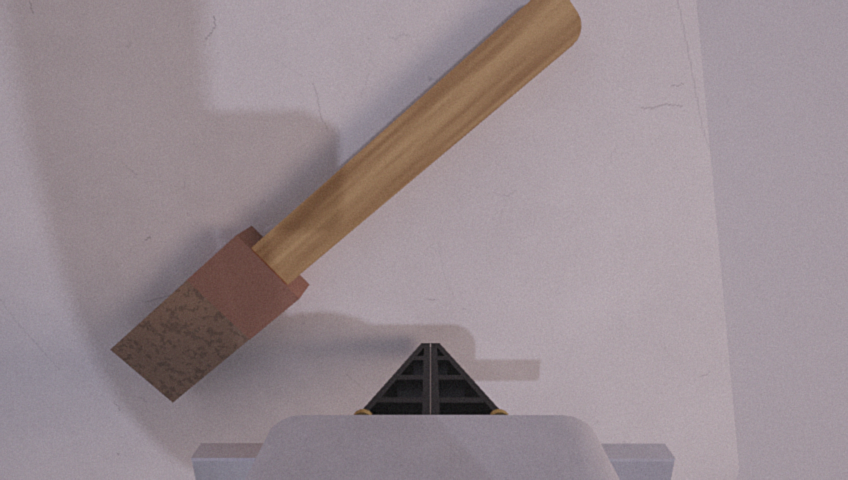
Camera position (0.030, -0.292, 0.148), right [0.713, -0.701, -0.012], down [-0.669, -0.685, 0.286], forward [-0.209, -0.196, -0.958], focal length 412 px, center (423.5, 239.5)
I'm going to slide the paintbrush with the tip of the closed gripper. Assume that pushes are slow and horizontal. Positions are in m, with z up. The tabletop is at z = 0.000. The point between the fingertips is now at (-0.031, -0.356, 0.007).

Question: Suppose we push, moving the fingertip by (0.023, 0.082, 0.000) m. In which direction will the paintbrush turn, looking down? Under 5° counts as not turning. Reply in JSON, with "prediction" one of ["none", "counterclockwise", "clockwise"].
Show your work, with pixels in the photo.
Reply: The push goes from (430, 353) to (310, 158).
In the photo, it goes mostly up.
The center of mass is at (305, 235).
The push's line passes right of the center of mass.
Pushing up, right of the center of mass, turns it counterclockwise.
Answer: {"prediction": "counterclockwise"}
